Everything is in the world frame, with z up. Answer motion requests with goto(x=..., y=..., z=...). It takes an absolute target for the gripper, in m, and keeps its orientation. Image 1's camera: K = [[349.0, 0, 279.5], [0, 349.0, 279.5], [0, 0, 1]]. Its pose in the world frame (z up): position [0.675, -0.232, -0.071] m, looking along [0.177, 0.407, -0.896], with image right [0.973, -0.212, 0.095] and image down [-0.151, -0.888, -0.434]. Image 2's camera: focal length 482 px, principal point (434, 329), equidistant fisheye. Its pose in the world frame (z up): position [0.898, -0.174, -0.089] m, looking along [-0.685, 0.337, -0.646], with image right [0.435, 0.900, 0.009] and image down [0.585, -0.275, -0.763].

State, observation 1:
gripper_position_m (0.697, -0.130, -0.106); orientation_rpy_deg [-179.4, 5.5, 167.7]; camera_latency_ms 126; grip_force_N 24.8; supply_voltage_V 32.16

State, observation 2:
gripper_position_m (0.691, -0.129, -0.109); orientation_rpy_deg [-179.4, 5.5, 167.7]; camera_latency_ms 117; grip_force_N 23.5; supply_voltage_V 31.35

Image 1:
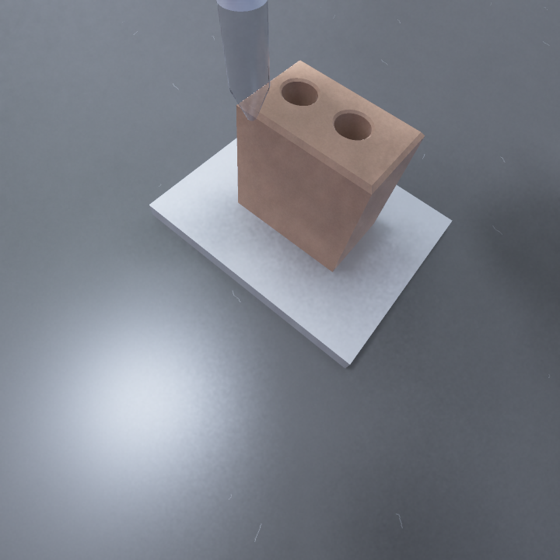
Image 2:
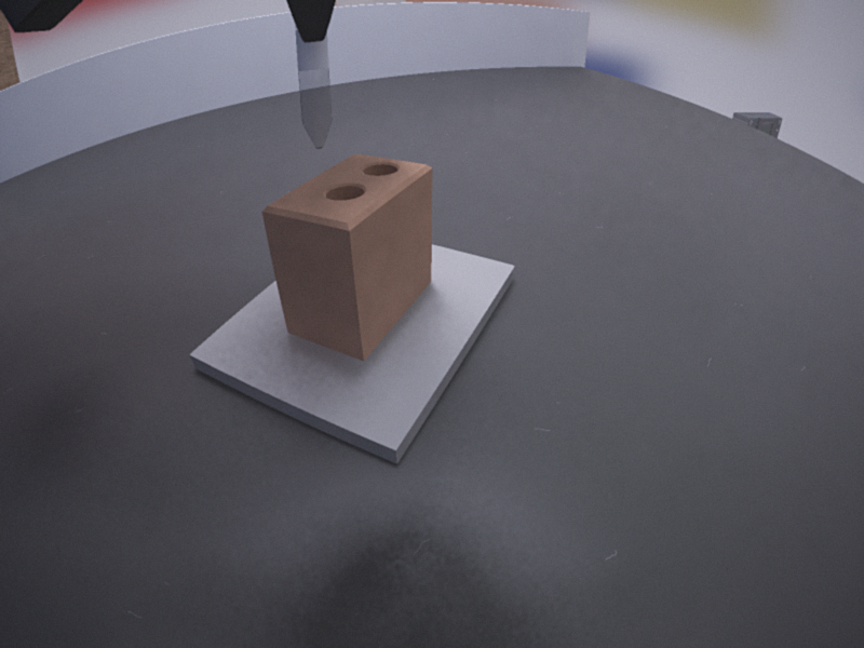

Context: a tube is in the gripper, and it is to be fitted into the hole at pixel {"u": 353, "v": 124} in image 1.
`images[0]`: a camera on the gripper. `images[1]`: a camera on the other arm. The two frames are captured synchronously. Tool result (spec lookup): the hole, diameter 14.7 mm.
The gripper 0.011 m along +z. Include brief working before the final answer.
Now at (0.691, -0.129, -0.109)
Move by (0.000, 0.000, 0.011)
x: 0.691 + 0.000 = 0.691
y: -0.129 + 0.000 = -0.129
z: -0.109 + 0.011 = -0.098
=> goto(x=0.691, y=-0.129, z=-0.098)

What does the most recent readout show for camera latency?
117 ms

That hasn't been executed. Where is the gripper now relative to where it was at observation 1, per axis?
(-0.006, 0.001, -0.003)
